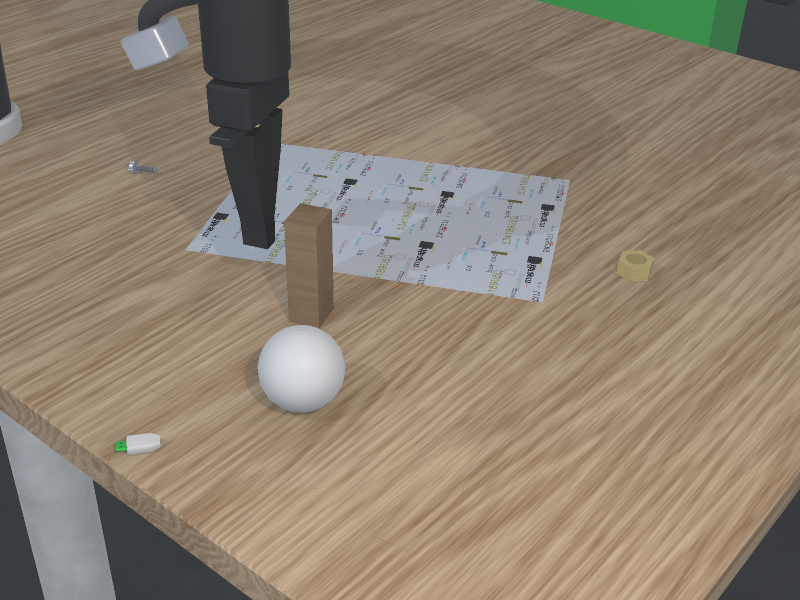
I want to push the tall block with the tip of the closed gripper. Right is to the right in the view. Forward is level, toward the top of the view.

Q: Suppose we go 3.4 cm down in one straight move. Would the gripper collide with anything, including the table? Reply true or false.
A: false
